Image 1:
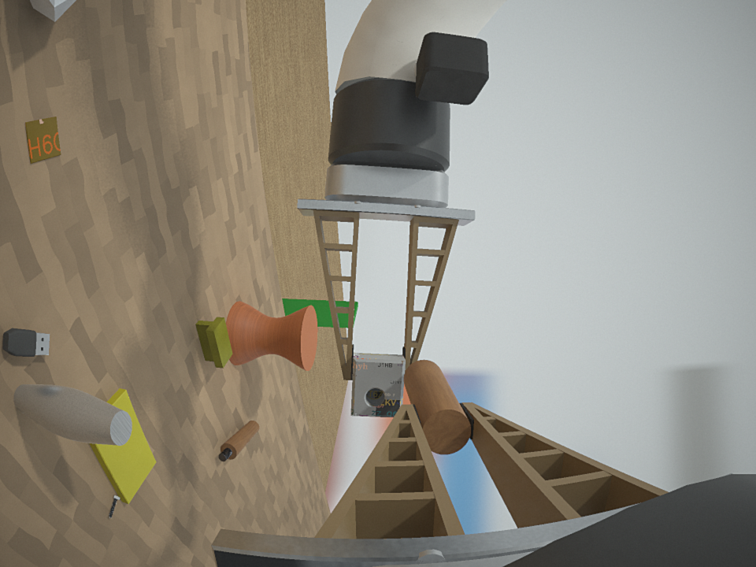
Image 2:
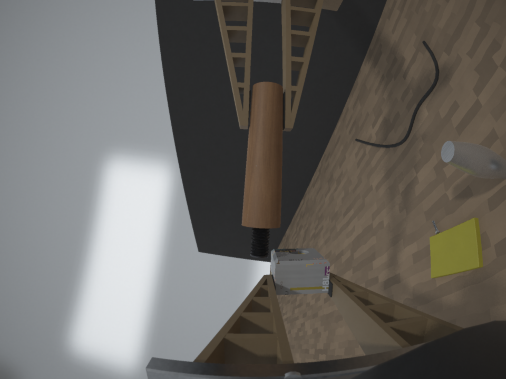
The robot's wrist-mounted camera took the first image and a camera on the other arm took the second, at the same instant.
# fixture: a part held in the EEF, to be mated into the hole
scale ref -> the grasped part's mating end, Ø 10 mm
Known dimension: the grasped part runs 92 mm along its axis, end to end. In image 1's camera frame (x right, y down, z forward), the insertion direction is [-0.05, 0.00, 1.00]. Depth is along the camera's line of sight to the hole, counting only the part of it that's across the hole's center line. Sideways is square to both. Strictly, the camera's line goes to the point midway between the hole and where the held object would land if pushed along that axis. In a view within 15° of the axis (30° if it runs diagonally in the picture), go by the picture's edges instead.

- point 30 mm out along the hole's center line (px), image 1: (377, 414)
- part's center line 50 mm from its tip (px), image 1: (431, 397)
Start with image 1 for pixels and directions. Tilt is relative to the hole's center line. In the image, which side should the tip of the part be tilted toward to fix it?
Left
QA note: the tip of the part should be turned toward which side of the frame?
Left
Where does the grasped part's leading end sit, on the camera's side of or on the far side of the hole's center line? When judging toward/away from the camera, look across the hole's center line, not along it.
camera's side
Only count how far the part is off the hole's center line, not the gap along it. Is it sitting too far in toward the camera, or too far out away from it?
Too far in toward the camera
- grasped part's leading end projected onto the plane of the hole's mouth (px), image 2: (259, 259)
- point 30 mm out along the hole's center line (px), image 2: (299, 202)
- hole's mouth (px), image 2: (298, 252)
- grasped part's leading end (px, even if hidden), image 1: (420, 371)
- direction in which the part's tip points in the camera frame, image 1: [0.00, -0.01, 1.00]
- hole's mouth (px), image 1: (375, 397)
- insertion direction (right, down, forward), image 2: [0.00, 1.00, -0.01]
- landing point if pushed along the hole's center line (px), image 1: (419, 371)
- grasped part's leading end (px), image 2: (259, 256)
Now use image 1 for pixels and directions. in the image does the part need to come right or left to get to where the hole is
left
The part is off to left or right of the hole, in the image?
Right
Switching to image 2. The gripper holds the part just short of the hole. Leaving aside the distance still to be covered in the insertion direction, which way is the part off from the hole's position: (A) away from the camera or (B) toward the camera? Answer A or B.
B
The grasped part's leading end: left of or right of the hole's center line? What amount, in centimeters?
left, 2.22 cm
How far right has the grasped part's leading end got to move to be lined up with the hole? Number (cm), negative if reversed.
+2.22
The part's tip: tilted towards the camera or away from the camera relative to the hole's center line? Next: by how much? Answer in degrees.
towards, 0.9 degrees
